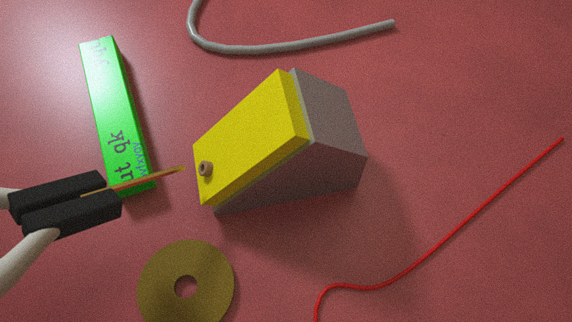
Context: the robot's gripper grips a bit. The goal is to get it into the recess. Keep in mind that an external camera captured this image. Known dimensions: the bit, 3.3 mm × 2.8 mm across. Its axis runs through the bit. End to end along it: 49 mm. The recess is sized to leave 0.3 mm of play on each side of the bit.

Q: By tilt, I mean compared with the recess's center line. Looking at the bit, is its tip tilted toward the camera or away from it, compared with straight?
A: away
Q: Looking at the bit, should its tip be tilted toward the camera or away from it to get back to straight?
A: toward
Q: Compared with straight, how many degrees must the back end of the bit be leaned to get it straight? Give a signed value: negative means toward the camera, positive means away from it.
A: +4°
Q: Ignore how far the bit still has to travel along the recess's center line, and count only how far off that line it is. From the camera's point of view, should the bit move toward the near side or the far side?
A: Toward the near side.
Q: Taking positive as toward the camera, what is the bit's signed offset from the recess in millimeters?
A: -2 mm
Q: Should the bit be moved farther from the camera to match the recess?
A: No
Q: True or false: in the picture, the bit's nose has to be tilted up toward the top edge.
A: False
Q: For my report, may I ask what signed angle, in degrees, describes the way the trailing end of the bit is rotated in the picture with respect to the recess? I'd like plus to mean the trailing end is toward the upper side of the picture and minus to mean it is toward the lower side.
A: -24°
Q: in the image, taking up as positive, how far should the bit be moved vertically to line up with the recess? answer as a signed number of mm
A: +1 mm
